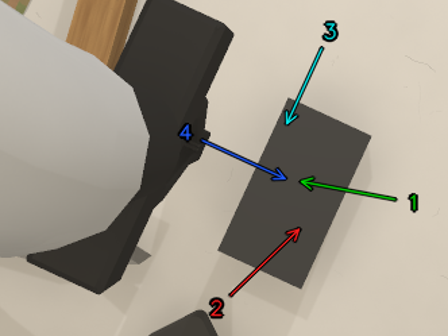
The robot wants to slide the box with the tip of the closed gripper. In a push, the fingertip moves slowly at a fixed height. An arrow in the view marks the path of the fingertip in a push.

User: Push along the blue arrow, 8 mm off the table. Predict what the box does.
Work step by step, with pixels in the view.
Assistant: The push goes from (202, 140) to (284, 178).
In the view, it goes mostly right.
The center of mass is at (296, 189).
The push's line passes through the center of mass.
Pushing right, through the center of mass, slides it with almost no turn.
Answer: It slides along with almost no turn.
